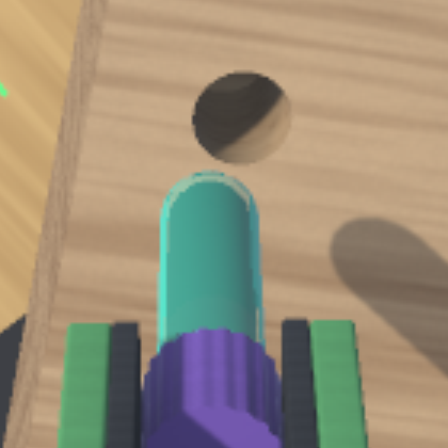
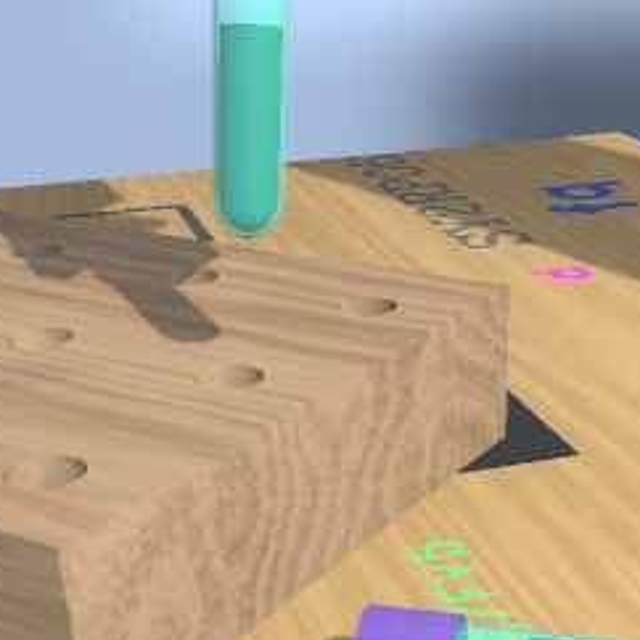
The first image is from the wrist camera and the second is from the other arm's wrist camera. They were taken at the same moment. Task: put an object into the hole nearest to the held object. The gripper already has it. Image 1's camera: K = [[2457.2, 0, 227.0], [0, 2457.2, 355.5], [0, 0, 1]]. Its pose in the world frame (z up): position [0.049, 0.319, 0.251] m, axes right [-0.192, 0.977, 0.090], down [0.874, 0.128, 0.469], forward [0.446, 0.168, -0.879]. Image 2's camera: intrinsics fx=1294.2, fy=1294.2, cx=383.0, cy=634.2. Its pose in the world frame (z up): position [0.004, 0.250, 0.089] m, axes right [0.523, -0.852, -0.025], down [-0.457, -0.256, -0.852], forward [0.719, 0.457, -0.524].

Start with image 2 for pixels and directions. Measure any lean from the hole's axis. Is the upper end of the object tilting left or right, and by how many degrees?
Right, 5.4 degrees

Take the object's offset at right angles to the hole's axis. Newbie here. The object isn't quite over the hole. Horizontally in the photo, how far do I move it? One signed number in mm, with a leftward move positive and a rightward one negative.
+4 mm

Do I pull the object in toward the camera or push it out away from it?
Push it out away from the camera, 3 mm.

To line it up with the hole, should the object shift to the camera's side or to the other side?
the other side
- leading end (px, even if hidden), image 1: [209, 197]
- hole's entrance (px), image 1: [242, 118]
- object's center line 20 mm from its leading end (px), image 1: [210, 307]
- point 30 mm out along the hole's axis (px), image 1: [274, 248]
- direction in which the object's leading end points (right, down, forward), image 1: [-0.01, -0.52, 0.86]
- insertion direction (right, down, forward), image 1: [-0.09, -0.47, 0.88]
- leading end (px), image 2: [247, 237]
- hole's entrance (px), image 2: [228, 377]
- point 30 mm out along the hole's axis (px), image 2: [207, 149]
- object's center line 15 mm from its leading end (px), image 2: [249, 113]
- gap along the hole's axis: 19 mm
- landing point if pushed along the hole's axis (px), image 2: [259, 381]
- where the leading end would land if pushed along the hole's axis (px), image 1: [192, 116]

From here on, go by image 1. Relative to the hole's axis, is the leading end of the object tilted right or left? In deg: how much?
5.0 degrees right

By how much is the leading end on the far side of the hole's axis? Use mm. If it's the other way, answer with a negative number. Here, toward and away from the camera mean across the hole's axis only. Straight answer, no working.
-1

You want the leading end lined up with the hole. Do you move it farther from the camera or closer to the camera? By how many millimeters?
1 mm farther
